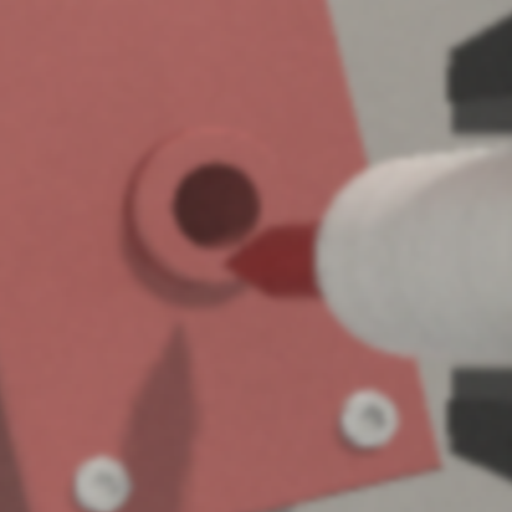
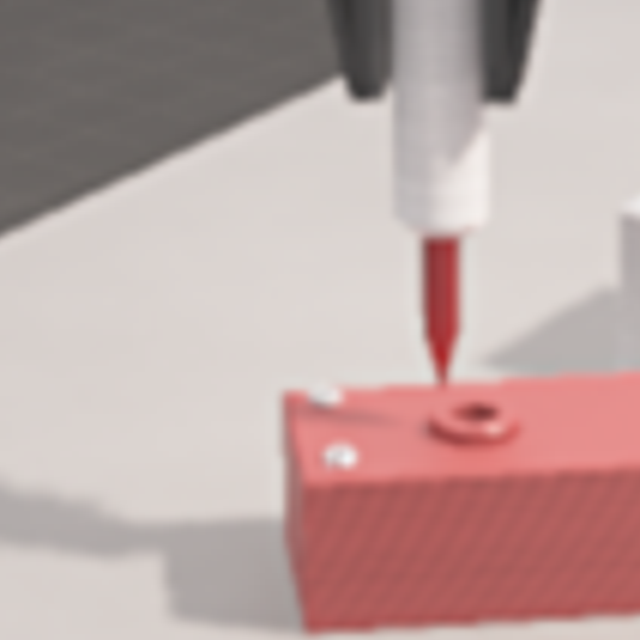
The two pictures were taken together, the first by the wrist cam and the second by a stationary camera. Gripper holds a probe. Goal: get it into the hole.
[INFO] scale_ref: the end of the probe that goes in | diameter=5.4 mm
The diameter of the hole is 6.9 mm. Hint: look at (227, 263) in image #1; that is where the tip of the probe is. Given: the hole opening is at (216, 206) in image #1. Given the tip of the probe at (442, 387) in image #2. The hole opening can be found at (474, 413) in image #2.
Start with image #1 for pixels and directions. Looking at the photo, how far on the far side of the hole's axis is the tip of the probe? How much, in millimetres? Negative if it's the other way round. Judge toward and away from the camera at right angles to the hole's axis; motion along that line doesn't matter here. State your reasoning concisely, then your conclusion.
Image #1: tip at (227, 263), hole at (216, 206)
Image #2: tip at (442, 387), hole at (474, 413)
Let g be the gap along the axis, d the offset away from image #1's camera, and s the offset downward in image #1
s ≈ 4.4 mm
In image #1 it looks 0.4 mm out along the axis: 0.43 g + 0.9 d - 0.03 s = 0.4
In image #2 it looks 3.4 mm out along the axis: 0.93 g - 0.37 d + 0.02 s = 3.4
Solving: g = 3.2 mm, d = -0.9 mm
=> -0.9
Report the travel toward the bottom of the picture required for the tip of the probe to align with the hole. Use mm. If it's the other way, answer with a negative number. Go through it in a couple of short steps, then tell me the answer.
Tip at (227, 263), hole at (216, 206)
Gap along the axis ≈ 3.2 mm
Pushed straight in, it lands at (207, 264)
Its miss has a component of 57.5 px toward the bottom of the picture
Scale that way ≈ 12.95 px/mm
Offset = 57.5 / 12.95 = 4.4 mm
=> -4.4
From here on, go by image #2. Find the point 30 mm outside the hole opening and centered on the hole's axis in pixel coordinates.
(474, 200)
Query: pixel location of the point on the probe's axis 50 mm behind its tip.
(438, 27)
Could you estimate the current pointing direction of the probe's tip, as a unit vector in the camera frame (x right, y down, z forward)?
[0.01, 0.93, 0.36]
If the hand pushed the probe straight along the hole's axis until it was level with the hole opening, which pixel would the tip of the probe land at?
(442, 409)
